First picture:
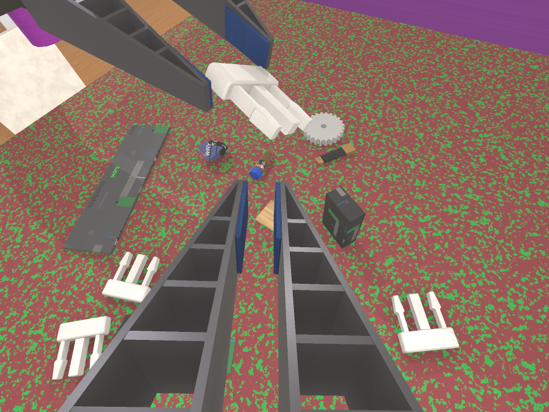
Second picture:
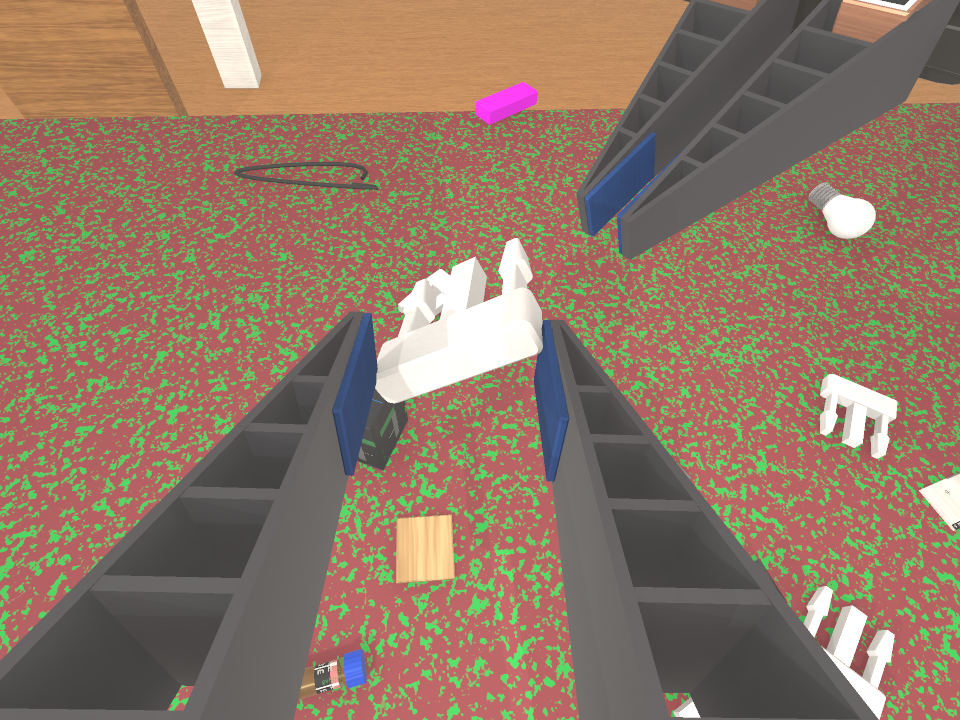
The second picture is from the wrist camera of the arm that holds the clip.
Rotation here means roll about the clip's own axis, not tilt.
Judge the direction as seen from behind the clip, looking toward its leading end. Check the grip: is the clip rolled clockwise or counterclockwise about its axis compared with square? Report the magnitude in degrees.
31° counterclockwise
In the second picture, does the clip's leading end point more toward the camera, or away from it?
Away
